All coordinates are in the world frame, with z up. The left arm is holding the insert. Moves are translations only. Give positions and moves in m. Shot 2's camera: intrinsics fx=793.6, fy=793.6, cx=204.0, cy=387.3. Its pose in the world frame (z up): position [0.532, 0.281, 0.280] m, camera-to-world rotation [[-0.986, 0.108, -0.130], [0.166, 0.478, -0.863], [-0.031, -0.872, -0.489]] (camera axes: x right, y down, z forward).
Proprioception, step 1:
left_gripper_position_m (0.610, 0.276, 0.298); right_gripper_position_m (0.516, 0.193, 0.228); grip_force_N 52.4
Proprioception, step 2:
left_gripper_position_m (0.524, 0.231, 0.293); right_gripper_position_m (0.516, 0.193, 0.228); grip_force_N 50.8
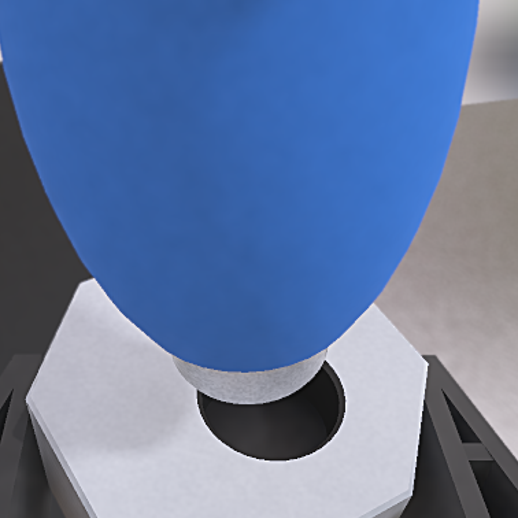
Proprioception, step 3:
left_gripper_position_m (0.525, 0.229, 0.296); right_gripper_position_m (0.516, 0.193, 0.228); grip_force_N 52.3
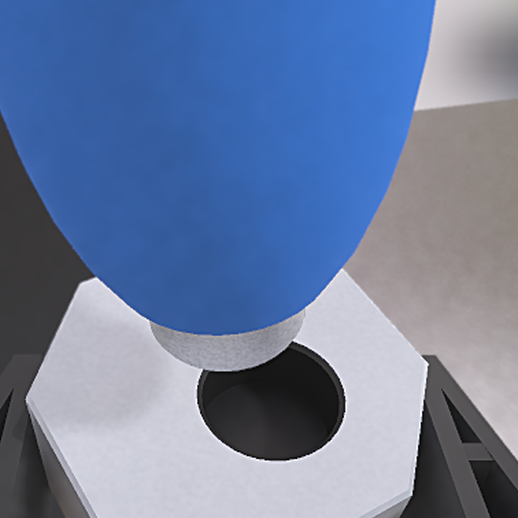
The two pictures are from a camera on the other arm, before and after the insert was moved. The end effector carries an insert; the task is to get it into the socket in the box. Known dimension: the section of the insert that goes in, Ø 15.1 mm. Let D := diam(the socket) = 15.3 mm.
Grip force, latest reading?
52.3 N
